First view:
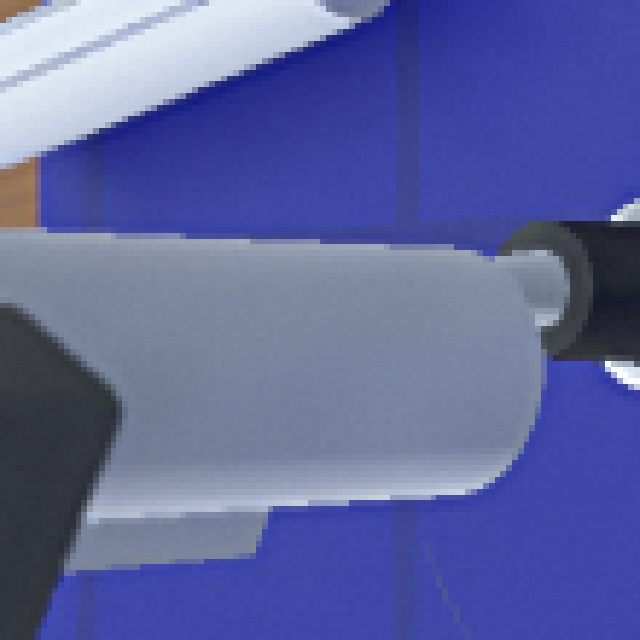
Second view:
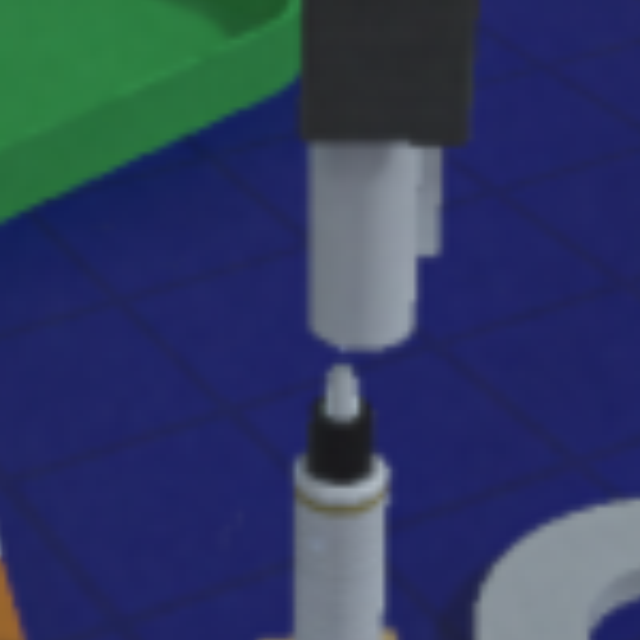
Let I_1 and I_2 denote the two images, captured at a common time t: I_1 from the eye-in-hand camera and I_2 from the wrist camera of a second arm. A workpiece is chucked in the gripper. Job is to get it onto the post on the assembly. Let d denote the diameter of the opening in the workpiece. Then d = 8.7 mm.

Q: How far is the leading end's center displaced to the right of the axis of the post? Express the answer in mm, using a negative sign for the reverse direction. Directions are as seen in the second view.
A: 2
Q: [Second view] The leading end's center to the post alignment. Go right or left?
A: Left
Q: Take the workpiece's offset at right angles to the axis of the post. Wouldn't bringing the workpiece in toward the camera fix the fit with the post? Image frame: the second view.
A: Yes
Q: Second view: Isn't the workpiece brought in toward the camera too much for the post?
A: No
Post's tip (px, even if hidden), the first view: (461, 286)
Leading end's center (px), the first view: (454, 371)
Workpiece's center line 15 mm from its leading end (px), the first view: (187, 375)
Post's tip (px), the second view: (342, 370)
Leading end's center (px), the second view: (361, 323)
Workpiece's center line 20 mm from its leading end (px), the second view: (364, 165)
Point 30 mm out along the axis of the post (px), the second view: (345, 130)
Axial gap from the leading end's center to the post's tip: 3 mm
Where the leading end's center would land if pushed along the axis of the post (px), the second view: (360, 347)
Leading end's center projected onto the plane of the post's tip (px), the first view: (504, 371)
